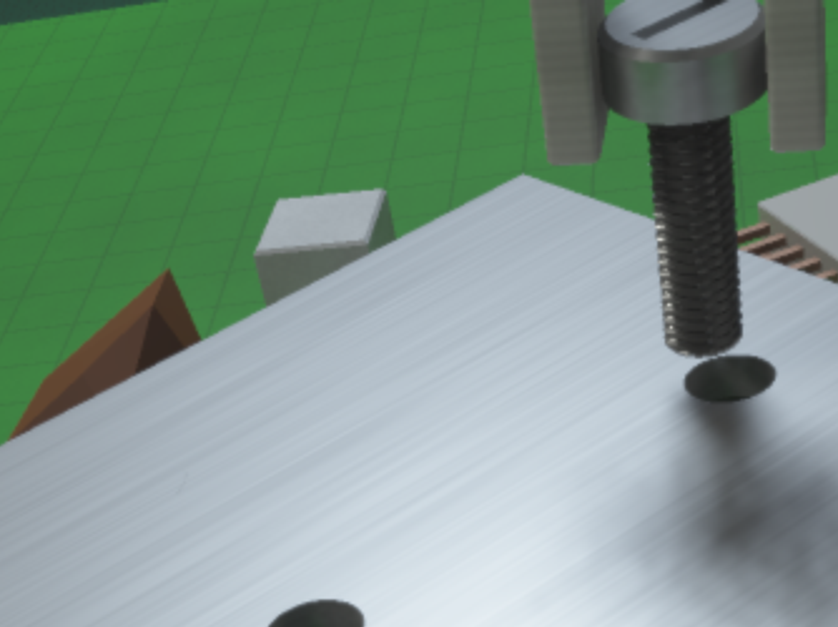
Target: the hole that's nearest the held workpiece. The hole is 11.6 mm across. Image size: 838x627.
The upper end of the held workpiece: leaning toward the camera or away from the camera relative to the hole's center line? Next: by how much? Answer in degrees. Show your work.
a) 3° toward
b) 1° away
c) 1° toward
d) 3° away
Tip at (703, 338)
30 mm back along its center line: (688, 116)
If it were straight, that would be at (677, 112)
The difference has a component of 5.0 px toward the camera
At about 3.54 px/mm, that's 5.0 / 3.54 = 1.4 mm
Its upper end leans asin(1.4 / 30) = 3° that way, so its tip points away from the camera
Final answer: a
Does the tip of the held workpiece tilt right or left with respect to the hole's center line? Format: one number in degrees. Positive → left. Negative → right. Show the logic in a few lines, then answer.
Tip at (703, 338)
30 mm back along its center line: (688, 116)
If it were straight, that would be at (677, 112)
The difference has a component of 10.1 px right
At about 8.79 px/mm, that's 10.1 / 8.79 = 1.1 mm
Its upper end leans asin(1.1 / 30) = 2° that way, so its tip points left
Final answer: 2
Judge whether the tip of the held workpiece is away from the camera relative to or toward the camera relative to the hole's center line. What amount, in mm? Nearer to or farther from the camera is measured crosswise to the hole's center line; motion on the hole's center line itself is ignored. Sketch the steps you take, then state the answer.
Tip at (703, 338), hole at (729, 378)
Gap along the axis ≈ 6.0 mm
Pushed straight in, it lands at (707, 379)
Its miss has a component of 1.3 px away from the camera
Scale that way ≈ 4.07 px/mm
Offset = 1.3 / 4.07 = 0.3 mm
Final answer: away, 0.3 mm
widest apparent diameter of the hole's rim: 93 px
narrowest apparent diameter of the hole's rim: 47 px
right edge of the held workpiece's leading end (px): (742, 334)
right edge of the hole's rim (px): (776, 372)
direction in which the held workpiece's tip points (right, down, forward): [0.15, 0.77, 0.62]
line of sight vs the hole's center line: 59°
